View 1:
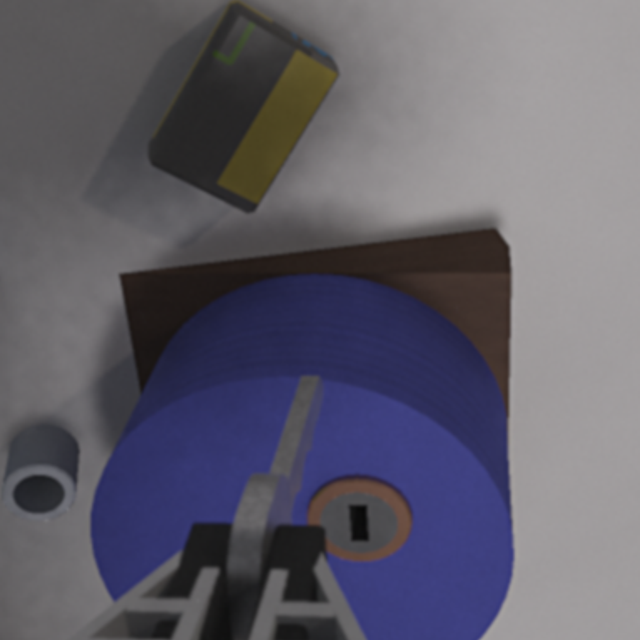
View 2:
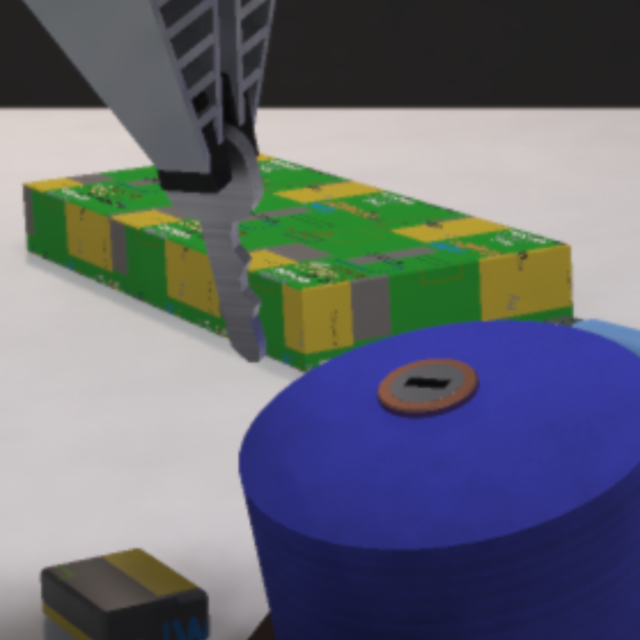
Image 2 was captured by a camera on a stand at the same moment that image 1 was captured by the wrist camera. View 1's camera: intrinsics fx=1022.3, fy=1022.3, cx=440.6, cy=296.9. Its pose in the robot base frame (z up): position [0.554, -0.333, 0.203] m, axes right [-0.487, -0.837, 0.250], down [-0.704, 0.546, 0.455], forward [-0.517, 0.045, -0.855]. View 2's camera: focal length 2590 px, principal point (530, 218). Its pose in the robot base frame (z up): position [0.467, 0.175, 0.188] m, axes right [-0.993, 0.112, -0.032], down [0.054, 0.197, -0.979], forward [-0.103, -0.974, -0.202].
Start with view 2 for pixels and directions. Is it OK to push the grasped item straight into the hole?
Not yet. Shift the grasped item 30.4 mm right and 12.4 mm towards the camera. Then push it straight in.
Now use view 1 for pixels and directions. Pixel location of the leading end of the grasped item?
(314, 387)
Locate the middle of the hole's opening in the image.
(359, 523)
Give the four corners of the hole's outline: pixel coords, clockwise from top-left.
(348, 504), (367, 504), (369, 541), (351, 541)
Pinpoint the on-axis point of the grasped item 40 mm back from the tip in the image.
(262, 559)
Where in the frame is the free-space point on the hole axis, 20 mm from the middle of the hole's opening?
(347, 605)
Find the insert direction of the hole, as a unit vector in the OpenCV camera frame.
[0.02, -0.47, 0.88]
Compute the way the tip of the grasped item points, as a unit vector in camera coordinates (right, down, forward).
[0.05, -0.46, 0.89]
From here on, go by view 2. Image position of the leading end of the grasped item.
(256, 358)
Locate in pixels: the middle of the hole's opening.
(427, 383)
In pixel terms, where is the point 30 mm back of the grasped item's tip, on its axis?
(221, 219)
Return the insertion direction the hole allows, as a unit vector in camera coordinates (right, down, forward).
[0.14, 0.89, 0.44]
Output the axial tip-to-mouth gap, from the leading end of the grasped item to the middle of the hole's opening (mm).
5.5 mm
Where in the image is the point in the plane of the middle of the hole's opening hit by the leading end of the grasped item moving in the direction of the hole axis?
(261, 383)
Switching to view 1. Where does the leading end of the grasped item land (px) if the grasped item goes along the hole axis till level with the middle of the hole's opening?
(319, 368)
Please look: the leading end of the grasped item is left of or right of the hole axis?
Left
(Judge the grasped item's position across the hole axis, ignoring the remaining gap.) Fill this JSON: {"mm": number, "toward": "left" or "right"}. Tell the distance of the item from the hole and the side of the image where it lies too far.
{"mm": 11.5, "toward": "left"}
